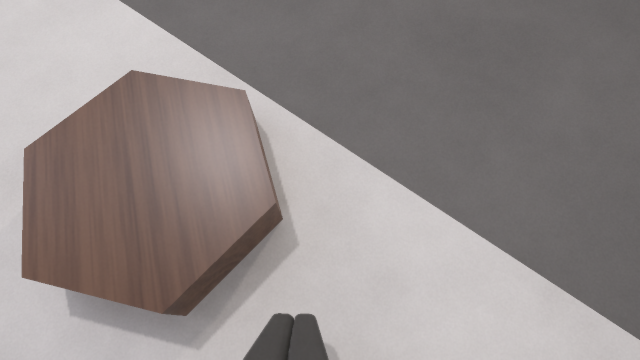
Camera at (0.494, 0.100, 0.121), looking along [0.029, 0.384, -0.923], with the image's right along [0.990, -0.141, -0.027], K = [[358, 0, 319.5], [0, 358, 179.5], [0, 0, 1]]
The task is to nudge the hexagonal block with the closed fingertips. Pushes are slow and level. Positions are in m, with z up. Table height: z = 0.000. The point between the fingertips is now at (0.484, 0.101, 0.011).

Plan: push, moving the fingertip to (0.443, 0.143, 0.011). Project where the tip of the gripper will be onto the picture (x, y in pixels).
(155, 209)

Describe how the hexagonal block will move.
It slides, and turns clockwise by about 10° (seen from above).

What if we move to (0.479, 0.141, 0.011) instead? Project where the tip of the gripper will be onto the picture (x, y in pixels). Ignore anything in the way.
(266, 199)
